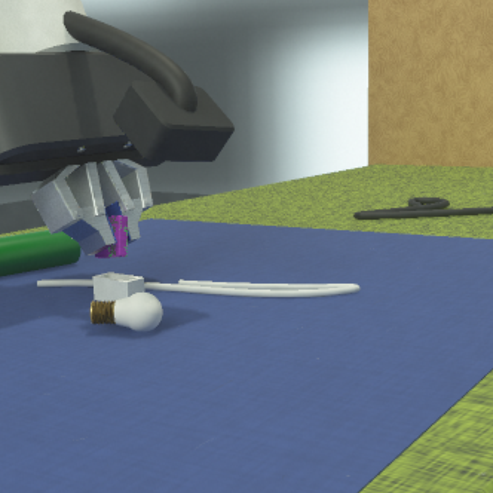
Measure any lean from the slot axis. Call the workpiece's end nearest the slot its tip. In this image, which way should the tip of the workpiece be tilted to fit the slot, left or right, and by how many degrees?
Right, 4 degrees
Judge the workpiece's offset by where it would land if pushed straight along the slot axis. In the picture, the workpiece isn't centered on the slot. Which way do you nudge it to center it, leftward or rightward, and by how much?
Rightward, 3 mm
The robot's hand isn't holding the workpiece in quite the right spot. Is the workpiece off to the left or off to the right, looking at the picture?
It's off to the left.
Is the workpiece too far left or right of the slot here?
left
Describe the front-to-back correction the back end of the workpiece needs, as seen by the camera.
Leaning toward the camera
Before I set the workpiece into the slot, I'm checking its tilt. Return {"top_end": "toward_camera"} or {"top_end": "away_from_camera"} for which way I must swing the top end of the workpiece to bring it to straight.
{"top_end": "toward_camera"}
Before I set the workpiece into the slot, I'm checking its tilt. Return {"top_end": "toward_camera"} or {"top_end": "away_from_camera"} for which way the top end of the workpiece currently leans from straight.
{"top_end": "away_from_camera"}
